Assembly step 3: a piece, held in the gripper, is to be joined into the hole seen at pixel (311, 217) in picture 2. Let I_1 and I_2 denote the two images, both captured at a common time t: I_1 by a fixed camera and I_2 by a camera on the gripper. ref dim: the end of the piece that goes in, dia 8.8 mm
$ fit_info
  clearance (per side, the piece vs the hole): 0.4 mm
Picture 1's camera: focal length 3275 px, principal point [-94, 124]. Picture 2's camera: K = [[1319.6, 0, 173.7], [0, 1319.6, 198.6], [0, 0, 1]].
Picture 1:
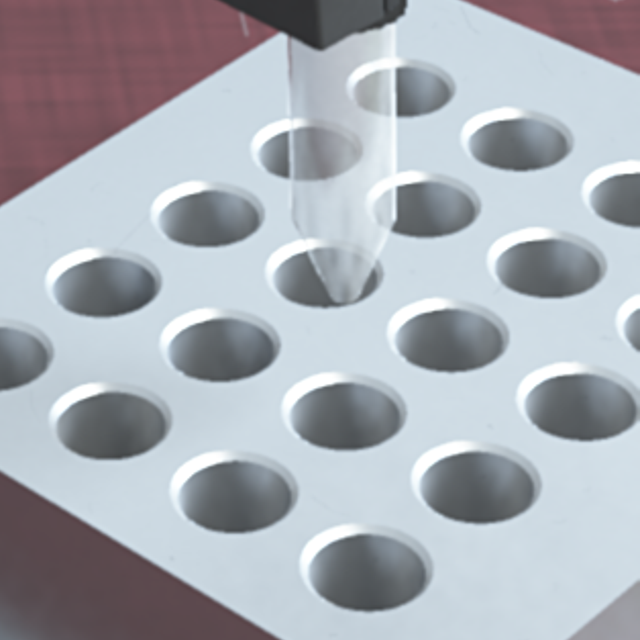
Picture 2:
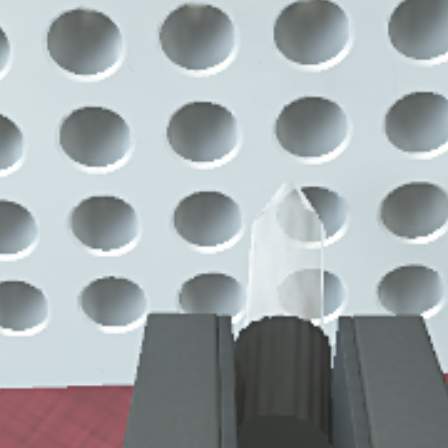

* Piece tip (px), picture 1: [344, 297]
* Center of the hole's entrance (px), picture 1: [220, 344]
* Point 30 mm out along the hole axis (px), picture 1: [214, 60]
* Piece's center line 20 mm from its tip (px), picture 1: [341, 87]
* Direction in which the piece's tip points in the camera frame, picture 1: [0.07, 0.90, 0.44]
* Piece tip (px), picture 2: [290, 188]
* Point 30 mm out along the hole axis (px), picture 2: [330, 367]
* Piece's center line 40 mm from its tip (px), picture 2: [279, 439]
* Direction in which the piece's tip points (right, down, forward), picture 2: [0.09, -0.66, 0.74]
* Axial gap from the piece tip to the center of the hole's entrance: 0.89 cm
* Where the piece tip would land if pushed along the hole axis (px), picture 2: [285, 149]
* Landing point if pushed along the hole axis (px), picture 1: [344, 379]
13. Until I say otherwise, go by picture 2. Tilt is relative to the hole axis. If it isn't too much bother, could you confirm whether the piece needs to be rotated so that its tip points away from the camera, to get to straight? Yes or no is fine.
Yes
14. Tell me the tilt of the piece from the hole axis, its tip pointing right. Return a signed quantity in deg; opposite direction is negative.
6
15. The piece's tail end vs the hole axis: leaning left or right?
Left
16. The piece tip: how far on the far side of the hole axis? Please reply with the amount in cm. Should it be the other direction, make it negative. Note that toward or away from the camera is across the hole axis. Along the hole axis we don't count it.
-1.16
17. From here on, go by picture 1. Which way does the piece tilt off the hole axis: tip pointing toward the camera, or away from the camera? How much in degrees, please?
Toward, 7°
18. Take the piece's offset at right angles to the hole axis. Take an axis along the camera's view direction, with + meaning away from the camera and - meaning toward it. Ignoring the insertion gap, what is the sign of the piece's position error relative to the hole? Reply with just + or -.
-
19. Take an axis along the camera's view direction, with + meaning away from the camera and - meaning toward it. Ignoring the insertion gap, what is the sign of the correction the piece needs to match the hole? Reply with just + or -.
+
